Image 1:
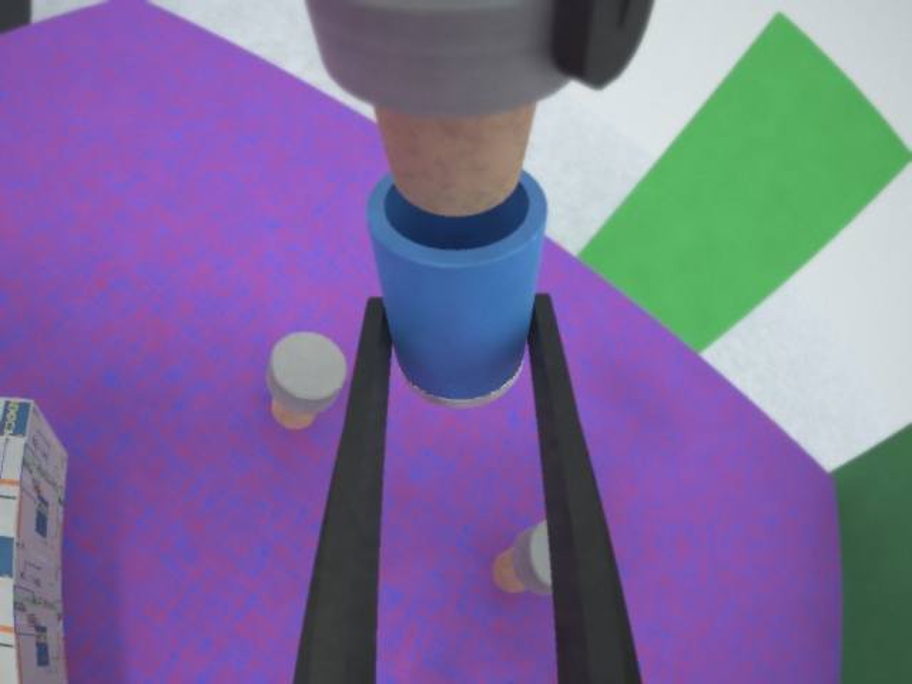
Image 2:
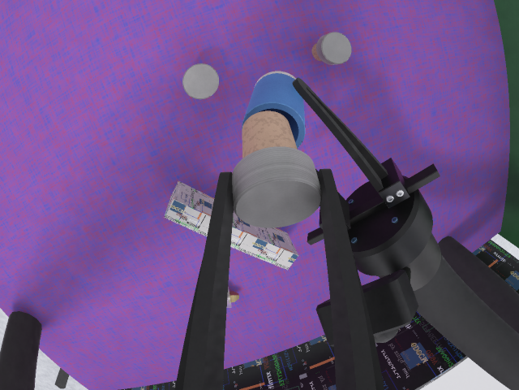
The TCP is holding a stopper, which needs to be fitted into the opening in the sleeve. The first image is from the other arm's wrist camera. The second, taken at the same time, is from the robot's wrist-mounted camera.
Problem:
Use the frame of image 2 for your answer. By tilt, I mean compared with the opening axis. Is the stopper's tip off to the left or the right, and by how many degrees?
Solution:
The left, 13°
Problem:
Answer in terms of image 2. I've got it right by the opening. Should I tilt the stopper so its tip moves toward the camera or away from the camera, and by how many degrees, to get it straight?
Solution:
Tip away from the camera, 10°
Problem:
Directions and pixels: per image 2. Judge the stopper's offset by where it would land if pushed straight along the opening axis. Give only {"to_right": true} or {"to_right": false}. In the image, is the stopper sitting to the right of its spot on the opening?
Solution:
{"to_right": false}
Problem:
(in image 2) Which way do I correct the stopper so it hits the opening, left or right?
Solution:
right
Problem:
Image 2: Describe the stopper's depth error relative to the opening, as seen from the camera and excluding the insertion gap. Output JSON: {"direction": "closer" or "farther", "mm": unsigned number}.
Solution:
{"direction": "closer", "mm": 3}
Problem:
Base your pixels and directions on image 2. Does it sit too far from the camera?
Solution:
No.
